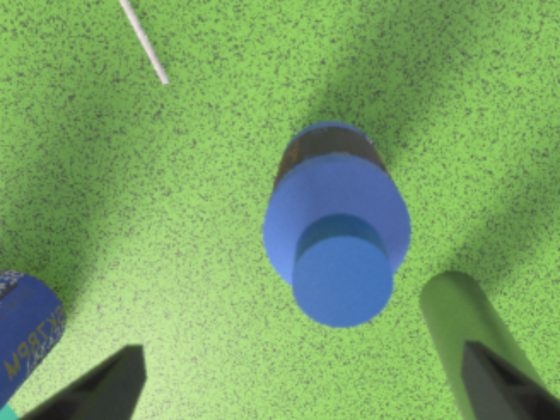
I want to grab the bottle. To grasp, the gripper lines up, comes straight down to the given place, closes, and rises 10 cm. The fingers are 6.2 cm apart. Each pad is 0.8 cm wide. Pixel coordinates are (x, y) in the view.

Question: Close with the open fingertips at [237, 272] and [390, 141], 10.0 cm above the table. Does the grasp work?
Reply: No
